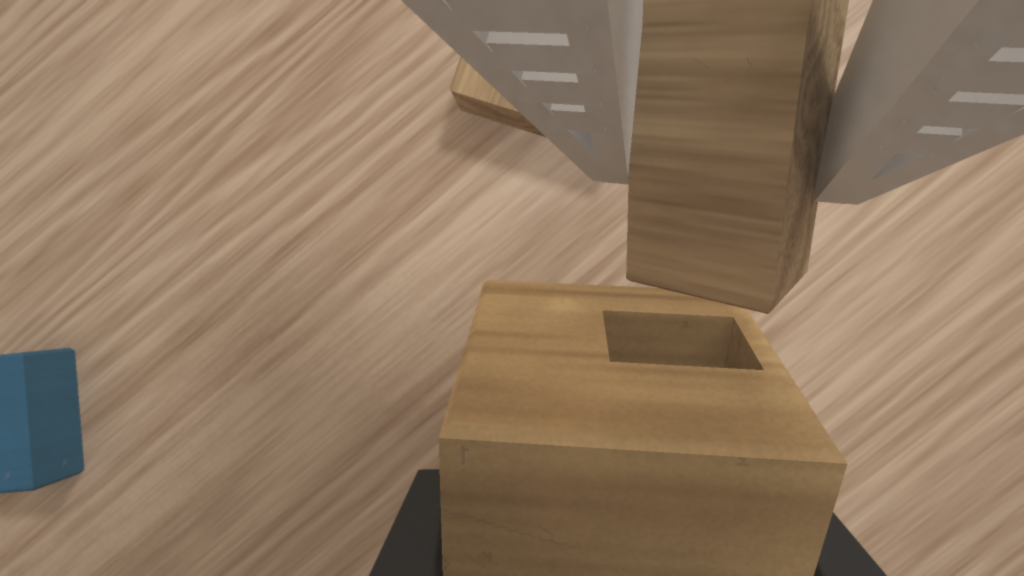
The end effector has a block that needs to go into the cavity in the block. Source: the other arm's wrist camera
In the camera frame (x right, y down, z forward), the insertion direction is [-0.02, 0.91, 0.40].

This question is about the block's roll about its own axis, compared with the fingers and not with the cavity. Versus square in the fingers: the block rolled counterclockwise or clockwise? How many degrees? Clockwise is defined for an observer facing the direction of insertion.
clockwise, 23°
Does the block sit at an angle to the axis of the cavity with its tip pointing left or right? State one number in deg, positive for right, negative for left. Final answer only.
+4
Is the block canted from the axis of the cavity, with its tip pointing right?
yes
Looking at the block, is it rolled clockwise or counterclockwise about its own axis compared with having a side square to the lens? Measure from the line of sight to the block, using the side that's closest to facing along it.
clockwise
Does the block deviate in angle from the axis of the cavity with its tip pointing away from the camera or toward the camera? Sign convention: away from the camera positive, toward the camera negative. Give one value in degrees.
+2
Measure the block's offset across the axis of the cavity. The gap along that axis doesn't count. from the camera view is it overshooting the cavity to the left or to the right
to the right
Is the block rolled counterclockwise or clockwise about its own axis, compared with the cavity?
clockwise
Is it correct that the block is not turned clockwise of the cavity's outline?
No
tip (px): (715, 278)
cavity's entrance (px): (676, 337)
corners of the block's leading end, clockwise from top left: (630, 281), (675, 250), (802, 275), (767, 313)
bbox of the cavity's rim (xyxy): [602, 310, 764, 370]
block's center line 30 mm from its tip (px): (737, 35)
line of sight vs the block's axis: 67°
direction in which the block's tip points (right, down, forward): [0.05, 0.91, 0.41]
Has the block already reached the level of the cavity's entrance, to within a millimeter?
no
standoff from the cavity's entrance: 9 mm
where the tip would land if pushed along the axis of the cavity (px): (705, 338)
